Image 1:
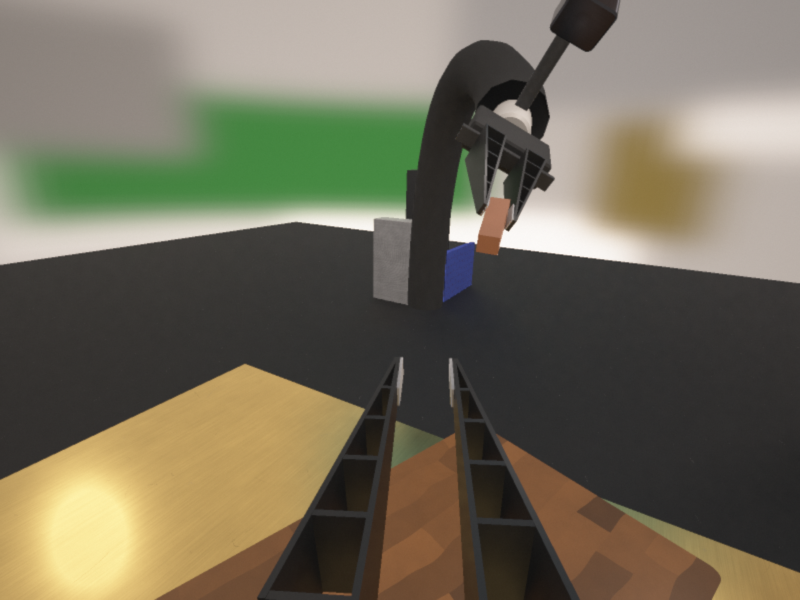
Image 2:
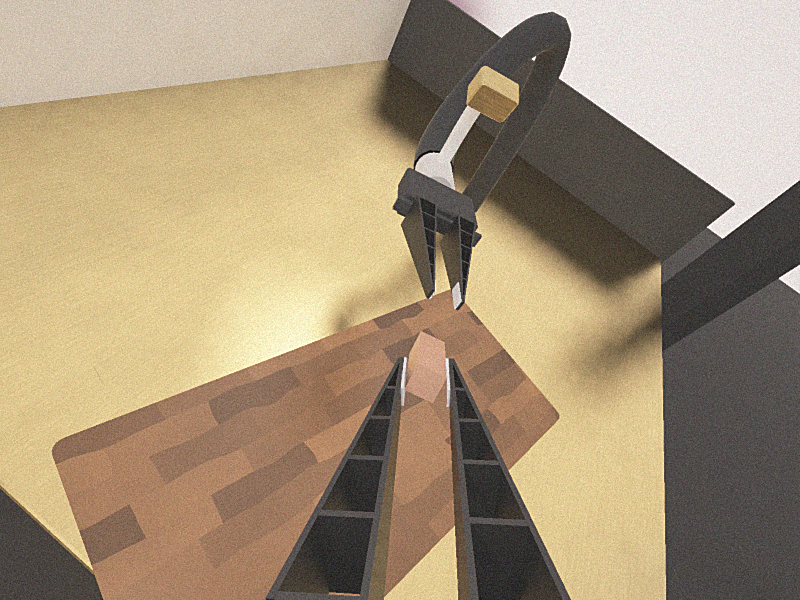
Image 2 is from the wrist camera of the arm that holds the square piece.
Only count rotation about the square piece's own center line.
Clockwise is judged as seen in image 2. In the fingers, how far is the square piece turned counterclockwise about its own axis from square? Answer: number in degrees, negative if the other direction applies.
-26

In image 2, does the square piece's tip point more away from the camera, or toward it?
Away

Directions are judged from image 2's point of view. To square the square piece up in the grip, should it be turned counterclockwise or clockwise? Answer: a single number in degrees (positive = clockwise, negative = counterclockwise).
-26

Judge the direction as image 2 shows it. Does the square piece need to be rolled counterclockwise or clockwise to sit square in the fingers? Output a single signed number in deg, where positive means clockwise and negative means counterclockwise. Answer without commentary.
-26
